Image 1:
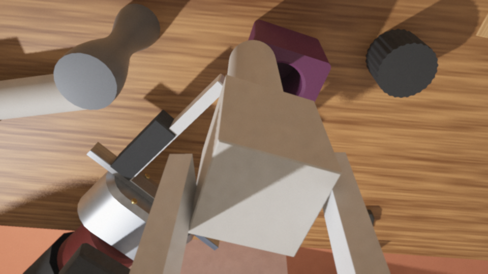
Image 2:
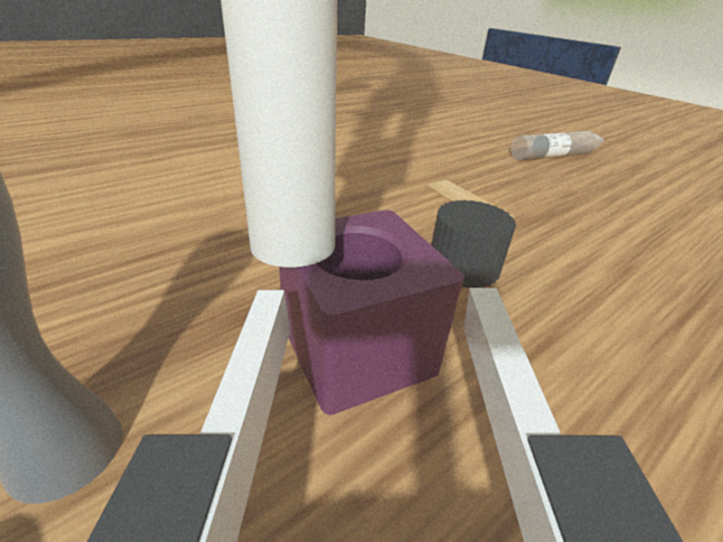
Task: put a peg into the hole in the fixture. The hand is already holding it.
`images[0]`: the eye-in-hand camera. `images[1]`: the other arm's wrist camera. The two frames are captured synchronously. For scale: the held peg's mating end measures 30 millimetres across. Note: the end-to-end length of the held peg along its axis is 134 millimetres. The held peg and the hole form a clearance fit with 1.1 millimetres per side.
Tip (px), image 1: (252, 63)
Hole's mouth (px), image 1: (278, 86)
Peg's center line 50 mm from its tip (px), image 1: (254, 95)
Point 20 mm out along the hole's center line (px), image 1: (280, 100)
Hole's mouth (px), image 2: (358, 250)
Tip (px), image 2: (293, 244)
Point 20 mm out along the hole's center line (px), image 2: (362, 200)
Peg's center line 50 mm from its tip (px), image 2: (285, 97)
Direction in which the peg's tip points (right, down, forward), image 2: [-0.04, 0.84, 0.54]
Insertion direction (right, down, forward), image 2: [-0.06, 0.81, 0.58]
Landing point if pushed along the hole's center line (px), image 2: (293, 247)
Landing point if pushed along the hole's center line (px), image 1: (252, 62)

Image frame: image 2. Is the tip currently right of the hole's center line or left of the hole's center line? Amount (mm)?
Left, 23.8 mm

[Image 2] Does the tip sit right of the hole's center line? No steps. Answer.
No

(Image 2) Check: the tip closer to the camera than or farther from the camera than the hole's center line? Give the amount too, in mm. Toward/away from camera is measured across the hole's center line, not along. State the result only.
Farther, 1.6 mm

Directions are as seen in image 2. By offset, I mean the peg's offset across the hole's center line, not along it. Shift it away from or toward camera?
Toward

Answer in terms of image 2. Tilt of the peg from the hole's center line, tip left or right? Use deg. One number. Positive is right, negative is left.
+1

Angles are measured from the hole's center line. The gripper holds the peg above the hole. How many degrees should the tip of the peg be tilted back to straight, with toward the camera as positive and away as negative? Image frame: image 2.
-3°

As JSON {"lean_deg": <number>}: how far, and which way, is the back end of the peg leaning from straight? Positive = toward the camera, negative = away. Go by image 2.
{"lean_deg": -3}
